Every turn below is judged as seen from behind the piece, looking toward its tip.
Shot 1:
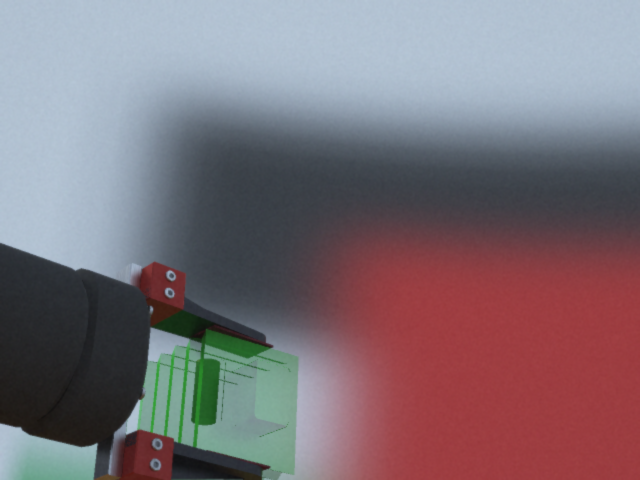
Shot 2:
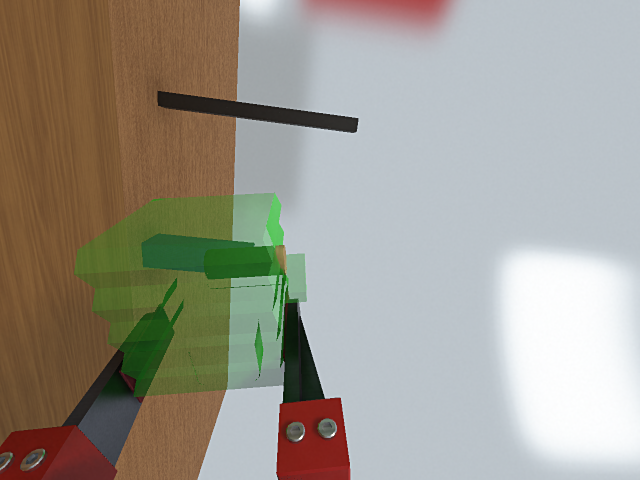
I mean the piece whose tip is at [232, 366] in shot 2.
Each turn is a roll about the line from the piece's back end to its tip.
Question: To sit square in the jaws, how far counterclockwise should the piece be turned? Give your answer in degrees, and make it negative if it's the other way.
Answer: 0

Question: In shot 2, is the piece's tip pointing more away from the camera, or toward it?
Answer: away
